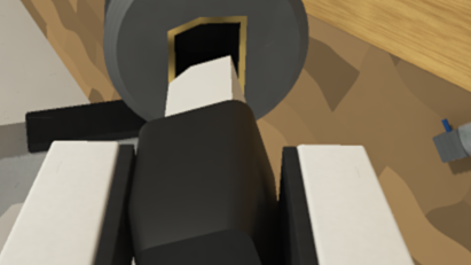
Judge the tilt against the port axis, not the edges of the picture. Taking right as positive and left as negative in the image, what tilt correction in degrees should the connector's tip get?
-8°
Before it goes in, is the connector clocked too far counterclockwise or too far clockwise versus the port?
counterclockwise
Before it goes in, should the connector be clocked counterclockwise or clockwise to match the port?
clockwise
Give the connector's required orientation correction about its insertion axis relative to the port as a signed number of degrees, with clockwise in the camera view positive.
19°
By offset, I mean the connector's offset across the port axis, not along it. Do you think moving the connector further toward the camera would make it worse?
No
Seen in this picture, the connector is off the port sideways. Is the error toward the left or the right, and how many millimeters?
Toward the left, 1.4 mm
